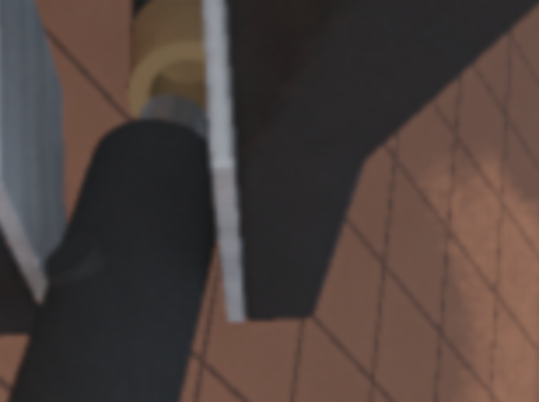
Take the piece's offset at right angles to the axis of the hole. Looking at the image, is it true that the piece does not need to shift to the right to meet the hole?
No
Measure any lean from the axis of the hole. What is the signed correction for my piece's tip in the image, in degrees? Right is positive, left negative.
-9.8°
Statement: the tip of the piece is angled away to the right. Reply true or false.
true
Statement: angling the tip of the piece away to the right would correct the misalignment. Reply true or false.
false
